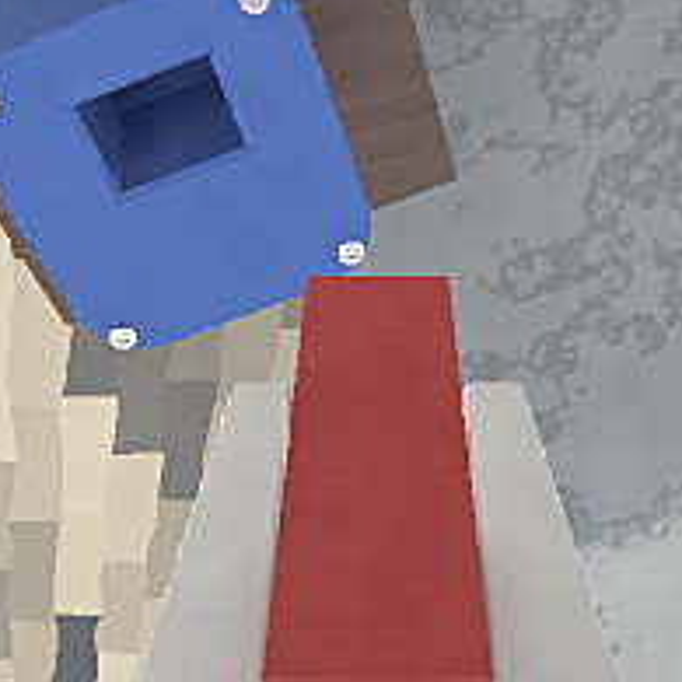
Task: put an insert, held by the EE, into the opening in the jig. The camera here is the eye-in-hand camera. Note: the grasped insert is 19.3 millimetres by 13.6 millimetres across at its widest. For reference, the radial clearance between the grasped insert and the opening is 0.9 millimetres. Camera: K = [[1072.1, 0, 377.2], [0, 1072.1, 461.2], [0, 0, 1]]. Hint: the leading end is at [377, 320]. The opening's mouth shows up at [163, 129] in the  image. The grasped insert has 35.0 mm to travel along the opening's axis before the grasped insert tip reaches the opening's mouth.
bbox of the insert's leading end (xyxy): [306, 276, 449, 361]
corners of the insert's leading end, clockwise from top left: [306, 276], [449, 276], [445, 361], [310, 361]
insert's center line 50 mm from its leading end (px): [377, 569]
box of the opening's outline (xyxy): [74, 56, 247, 196]
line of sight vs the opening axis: 25 degrees
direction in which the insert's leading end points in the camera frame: [0.00, -0.61, 0.79]
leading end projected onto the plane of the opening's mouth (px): [337, 195]
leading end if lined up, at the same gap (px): [174, 253]

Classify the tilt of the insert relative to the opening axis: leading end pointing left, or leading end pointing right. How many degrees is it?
right, 10 degrees

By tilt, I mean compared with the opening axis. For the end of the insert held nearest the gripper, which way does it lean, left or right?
left

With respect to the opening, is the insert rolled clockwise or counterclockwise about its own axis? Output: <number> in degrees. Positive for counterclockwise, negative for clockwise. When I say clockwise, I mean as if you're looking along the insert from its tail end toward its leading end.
-17

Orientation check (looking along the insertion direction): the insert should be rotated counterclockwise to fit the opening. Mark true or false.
True

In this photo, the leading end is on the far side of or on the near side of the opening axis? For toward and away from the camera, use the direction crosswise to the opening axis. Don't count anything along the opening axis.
far side

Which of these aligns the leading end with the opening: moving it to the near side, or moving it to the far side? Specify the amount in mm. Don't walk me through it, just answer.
near side, 16.8 mm

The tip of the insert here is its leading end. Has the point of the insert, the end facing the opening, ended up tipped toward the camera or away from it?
Away from it
